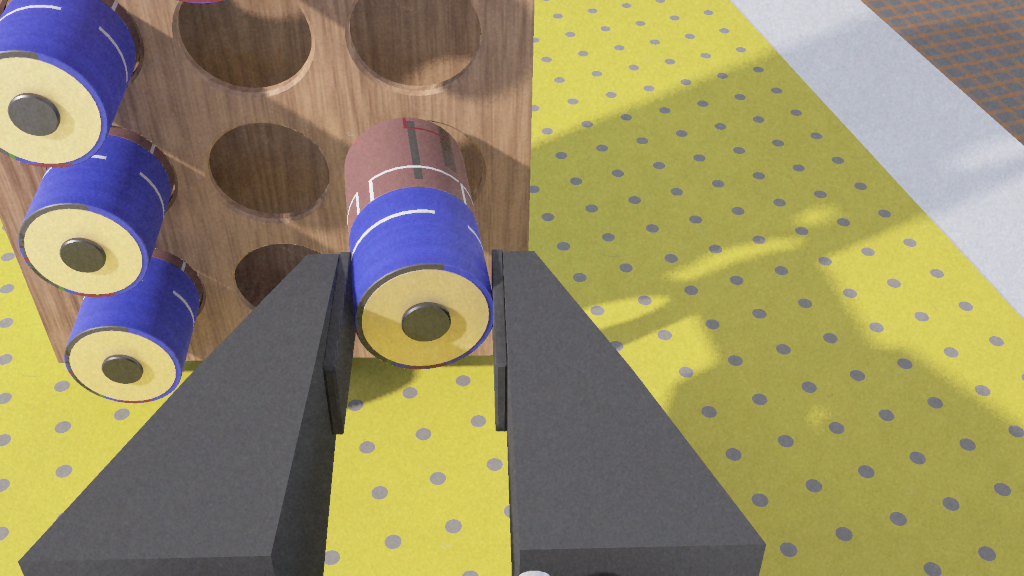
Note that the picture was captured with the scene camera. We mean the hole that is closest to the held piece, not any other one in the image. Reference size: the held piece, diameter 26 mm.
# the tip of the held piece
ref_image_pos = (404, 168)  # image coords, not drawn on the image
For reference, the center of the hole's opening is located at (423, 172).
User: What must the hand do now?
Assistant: Tilt the held piece's back end 7° left and 4° to the far side, pivoting on its tip. Shift the held piece 4.2 mm right and 5.4 mm to the far side. Then guide it straight in.

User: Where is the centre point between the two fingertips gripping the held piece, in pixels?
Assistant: (423, 283)

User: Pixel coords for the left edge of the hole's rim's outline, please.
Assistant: (363, 168)

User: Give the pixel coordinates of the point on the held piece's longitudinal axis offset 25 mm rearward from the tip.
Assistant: (414, 237)

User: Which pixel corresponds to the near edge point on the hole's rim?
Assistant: (426, 123)

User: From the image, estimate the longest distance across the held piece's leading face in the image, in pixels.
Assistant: 119

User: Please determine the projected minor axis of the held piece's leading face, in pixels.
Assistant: 99

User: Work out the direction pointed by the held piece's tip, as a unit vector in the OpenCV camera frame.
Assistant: [-0.15, -0.64, 0.75]

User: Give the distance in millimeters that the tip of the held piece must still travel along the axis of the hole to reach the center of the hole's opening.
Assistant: 6.0 mm

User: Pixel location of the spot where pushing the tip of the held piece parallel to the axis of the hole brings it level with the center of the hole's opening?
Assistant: (405, 151)

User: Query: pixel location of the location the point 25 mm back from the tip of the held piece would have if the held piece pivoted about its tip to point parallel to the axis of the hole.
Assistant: (399, 243)
